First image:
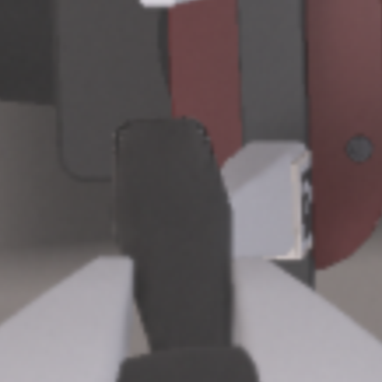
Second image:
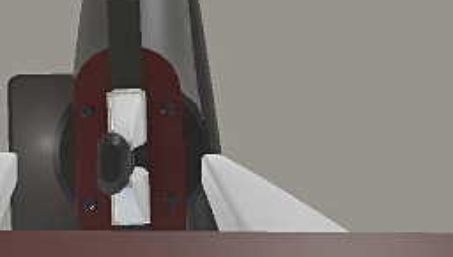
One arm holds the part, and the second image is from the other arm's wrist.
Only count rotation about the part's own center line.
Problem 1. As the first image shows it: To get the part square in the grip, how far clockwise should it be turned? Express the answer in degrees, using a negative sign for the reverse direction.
5

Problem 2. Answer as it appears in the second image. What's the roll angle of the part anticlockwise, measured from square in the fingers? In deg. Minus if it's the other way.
-5

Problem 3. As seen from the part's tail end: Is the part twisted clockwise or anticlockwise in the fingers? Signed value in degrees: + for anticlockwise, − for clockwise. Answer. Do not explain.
5
